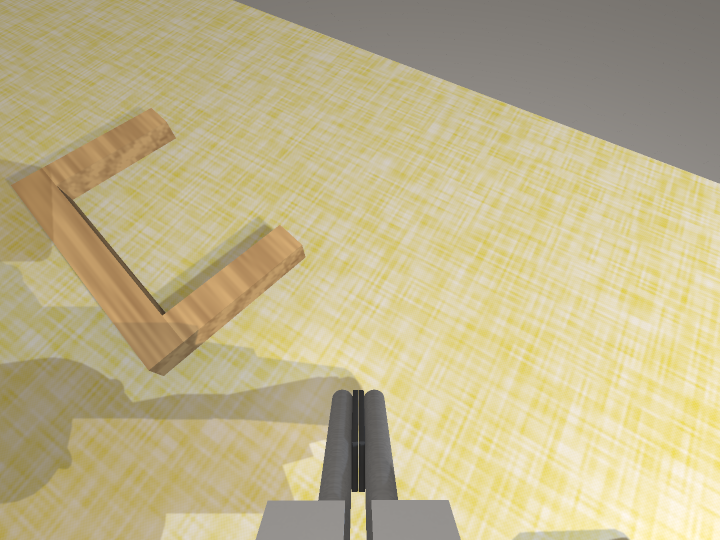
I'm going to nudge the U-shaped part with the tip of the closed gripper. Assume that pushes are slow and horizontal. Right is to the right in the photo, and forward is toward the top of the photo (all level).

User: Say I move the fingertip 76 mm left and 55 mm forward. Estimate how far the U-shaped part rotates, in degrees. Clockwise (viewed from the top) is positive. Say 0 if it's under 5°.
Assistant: 0
